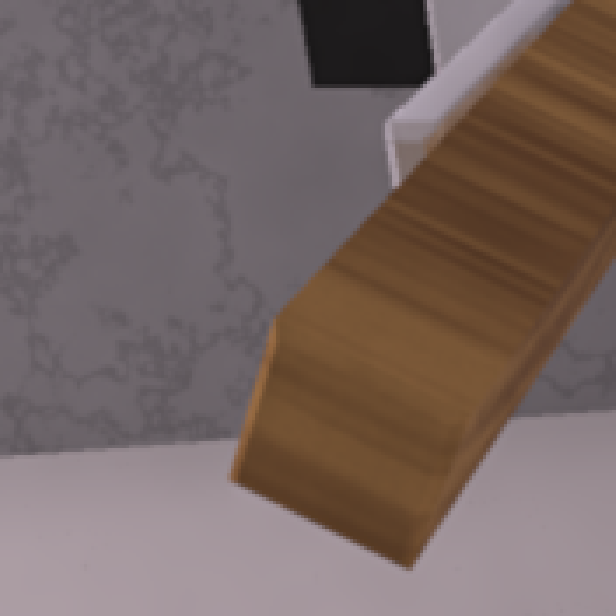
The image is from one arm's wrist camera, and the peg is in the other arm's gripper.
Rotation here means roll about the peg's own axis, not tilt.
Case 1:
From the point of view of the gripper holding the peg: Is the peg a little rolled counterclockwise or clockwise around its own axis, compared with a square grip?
counterclockwise
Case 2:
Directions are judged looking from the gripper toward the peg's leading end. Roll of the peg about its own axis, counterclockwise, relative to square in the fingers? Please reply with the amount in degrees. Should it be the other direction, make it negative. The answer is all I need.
26
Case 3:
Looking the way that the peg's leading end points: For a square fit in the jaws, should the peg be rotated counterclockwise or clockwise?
clockwise
